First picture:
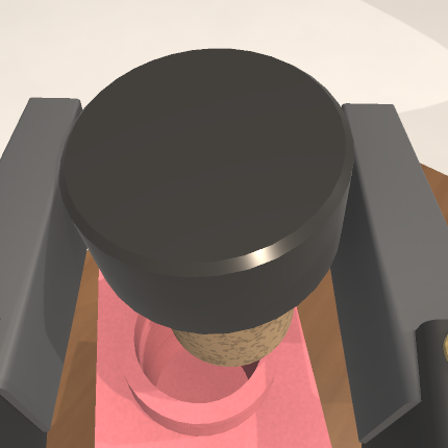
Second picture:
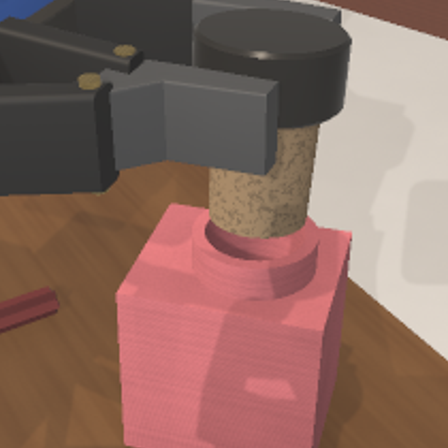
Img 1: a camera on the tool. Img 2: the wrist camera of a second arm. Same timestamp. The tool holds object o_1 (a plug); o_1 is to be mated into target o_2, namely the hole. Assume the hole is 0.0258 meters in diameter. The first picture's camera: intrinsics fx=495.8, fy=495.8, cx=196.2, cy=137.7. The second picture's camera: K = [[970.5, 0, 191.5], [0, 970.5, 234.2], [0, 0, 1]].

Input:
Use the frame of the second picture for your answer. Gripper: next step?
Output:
Swing the plug's rear end 5 degrees towards the camera, pivoting on its tip. Shift the plug 6 mm away from the camera. Then push it straight in.
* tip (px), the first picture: (229, 300)
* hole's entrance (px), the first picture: (198, 332)
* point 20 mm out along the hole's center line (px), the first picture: (195, 287)
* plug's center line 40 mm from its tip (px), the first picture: (206, 168)
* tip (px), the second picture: (257, 214)
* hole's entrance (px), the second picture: (255, 231)
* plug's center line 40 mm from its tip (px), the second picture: (270, 57)
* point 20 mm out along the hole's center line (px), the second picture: (258, 163)
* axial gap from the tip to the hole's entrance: 9 mm
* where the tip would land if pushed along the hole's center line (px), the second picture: (256, 246)
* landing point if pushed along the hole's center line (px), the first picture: (228, 319)
